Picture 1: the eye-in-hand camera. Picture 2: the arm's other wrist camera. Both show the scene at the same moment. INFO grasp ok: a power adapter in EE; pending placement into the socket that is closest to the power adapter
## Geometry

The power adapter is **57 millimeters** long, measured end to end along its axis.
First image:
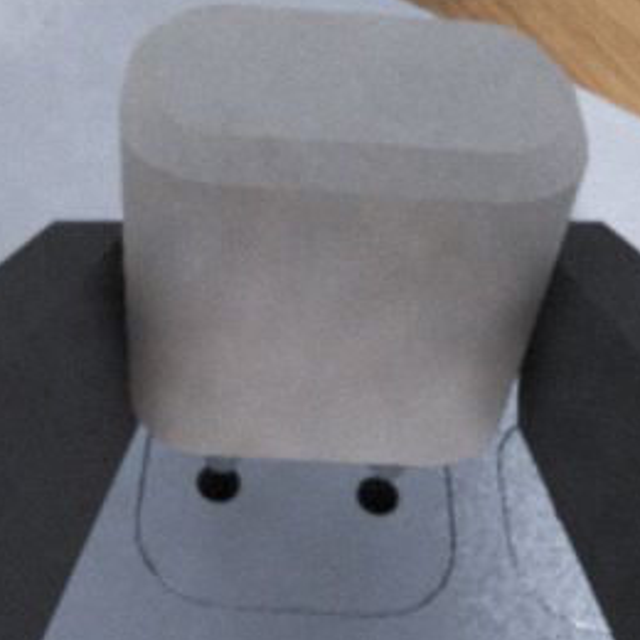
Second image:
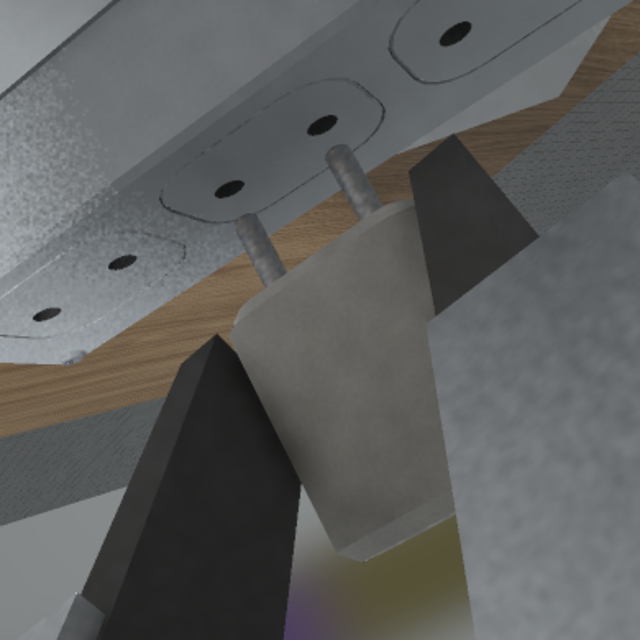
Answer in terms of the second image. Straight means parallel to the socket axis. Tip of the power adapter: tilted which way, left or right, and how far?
3° to the left
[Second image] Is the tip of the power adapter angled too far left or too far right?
Too far left
